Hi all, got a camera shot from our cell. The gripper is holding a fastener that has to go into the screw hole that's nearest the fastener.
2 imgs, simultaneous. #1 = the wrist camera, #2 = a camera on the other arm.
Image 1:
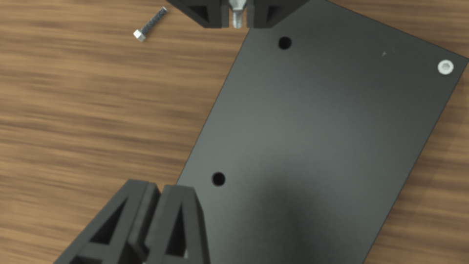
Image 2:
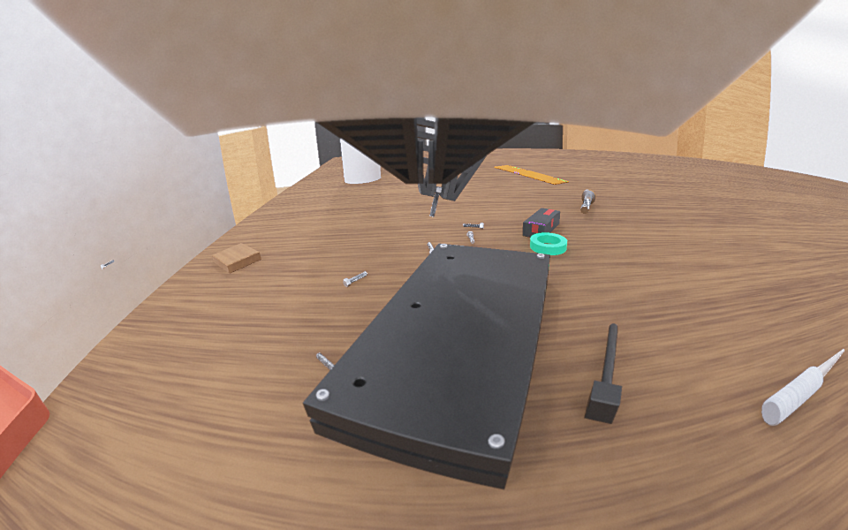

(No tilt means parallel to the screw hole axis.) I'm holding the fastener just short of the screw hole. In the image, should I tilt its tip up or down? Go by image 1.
Up

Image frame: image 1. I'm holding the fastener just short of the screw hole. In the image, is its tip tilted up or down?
Down

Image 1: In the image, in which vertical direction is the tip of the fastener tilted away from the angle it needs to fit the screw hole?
Down

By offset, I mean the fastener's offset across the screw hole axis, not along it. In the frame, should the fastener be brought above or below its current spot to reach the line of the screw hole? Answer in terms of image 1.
Below

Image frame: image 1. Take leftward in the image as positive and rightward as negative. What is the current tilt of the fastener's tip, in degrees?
16°

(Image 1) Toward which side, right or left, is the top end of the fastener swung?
right

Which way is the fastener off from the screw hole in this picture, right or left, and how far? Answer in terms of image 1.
Left, 9 mm

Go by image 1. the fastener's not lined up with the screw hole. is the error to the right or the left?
to the left
